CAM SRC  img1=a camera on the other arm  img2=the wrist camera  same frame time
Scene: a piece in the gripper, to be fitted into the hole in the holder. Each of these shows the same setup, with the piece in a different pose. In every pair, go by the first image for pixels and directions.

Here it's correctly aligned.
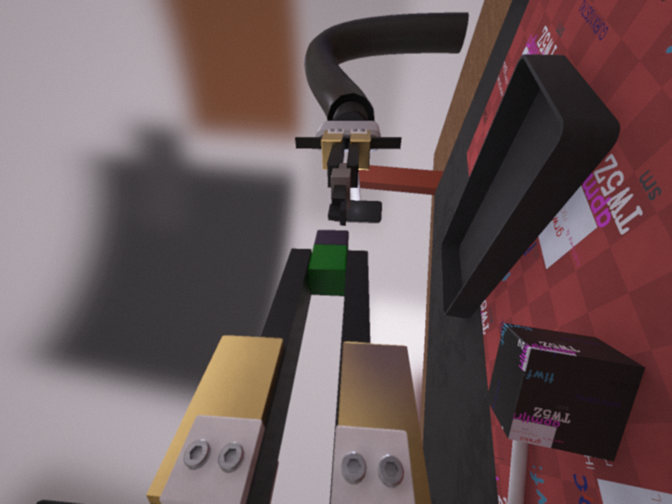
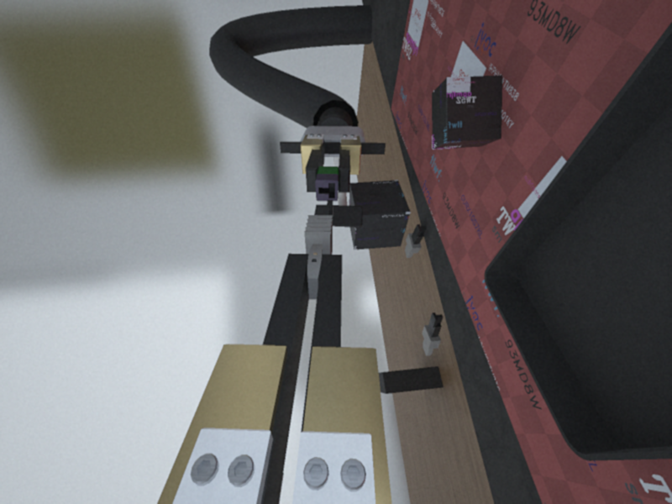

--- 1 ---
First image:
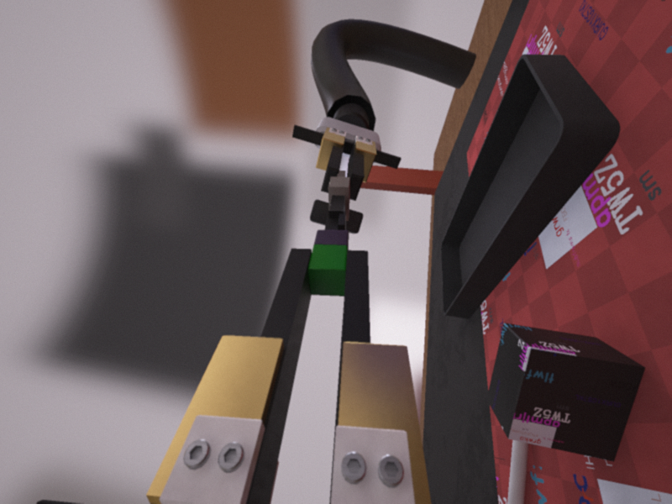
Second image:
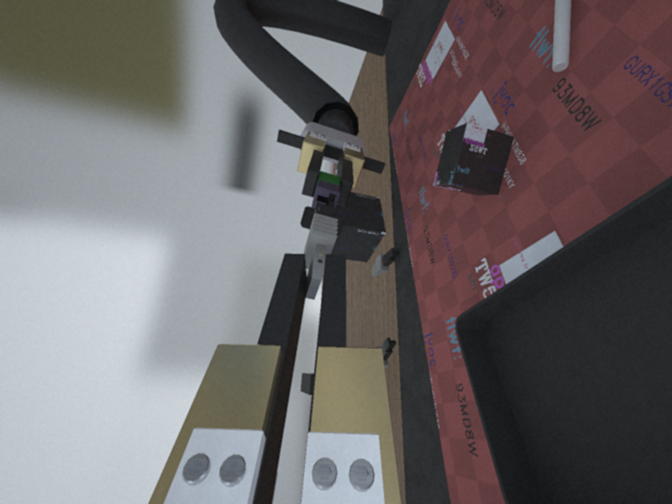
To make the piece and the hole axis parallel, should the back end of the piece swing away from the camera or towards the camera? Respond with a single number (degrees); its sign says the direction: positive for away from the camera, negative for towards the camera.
0
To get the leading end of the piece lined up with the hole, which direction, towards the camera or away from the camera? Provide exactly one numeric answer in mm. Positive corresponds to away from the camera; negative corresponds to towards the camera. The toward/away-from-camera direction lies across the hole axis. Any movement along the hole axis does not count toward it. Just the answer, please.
+0.2
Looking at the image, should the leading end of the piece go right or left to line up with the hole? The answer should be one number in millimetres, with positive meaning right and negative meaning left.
0.0
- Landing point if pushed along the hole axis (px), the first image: (333, 242)

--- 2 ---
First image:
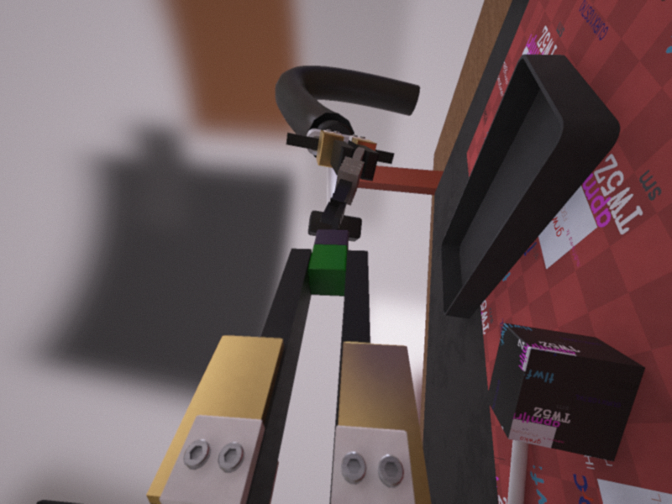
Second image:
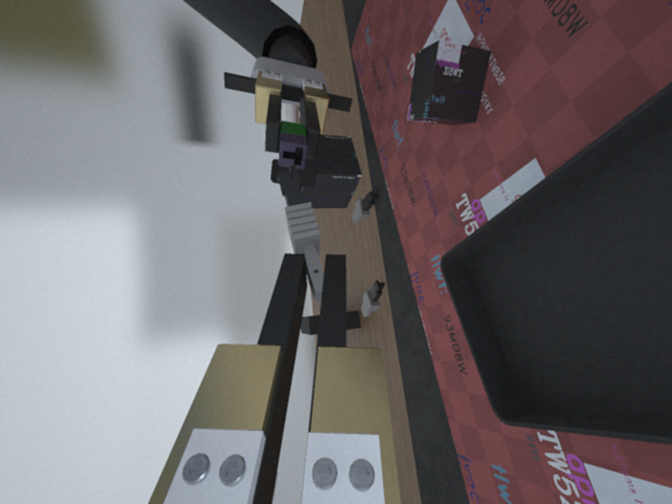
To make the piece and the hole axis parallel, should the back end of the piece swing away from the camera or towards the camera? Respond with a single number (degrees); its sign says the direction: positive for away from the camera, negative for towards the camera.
+13
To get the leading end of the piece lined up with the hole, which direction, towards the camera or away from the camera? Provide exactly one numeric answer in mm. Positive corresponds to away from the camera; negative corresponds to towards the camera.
+1.4
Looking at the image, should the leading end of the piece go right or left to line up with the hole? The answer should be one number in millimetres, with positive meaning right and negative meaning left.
+4.0
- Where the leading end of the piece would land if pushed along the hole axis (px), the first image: (326, 239)
